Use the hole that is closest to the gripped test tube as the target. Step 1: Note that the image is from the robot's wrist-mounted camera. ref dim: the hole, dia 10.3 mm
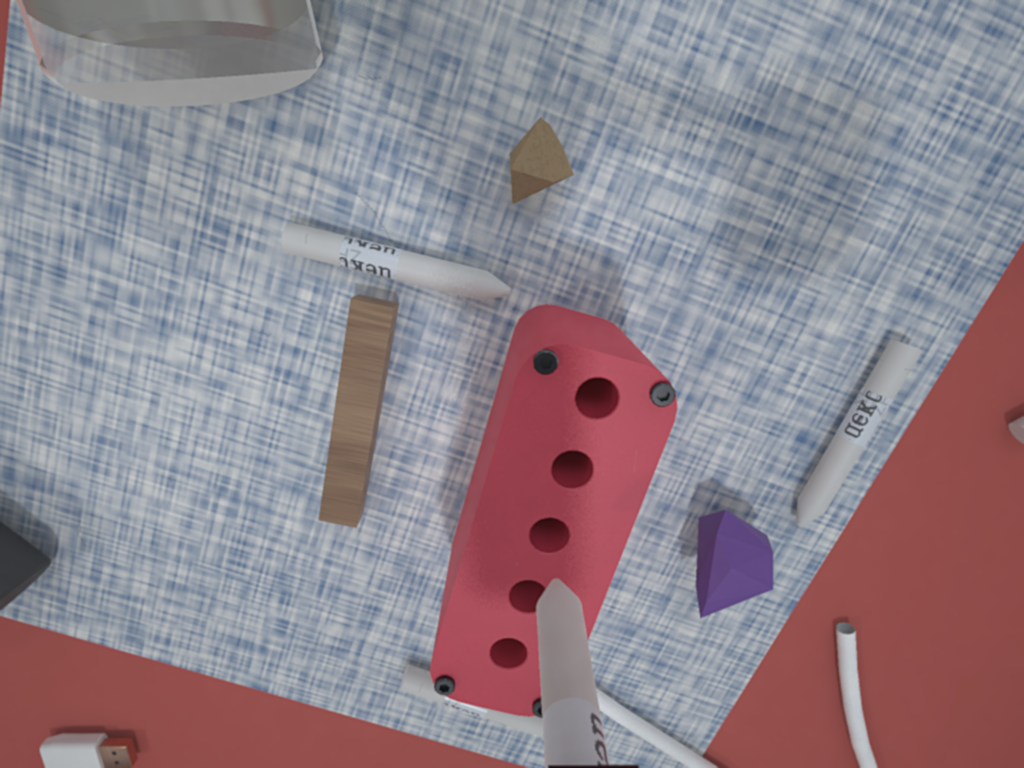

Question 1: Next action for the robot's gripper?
It's lined up and straight, so guide it straight in.
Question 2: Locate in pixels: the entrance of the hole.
[549, 536]
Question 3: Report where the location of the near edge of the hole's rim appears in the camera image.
[547, 518]
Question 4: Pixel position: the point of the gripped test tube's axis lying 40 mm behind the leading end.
[574, 744]
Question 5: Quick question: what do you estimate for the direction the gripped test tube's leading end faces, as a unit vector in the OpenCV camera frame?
[0.01, -0.29, 0.96]
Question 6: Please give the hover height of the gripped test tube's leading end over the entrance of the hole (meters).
0.0191 m
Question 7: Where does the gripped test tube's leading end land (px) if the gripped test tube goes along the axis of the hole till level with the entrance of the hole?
[550, 536]
